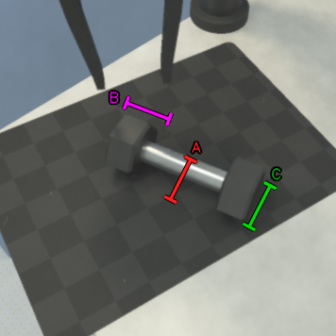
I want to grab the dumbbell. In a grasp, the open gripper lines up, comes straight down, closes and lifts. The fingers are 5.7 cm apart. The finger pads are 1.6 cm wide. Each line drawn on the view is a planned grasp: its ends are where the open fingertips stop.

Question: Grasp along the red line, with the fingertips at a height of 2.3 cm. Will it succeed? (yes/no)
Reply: yes
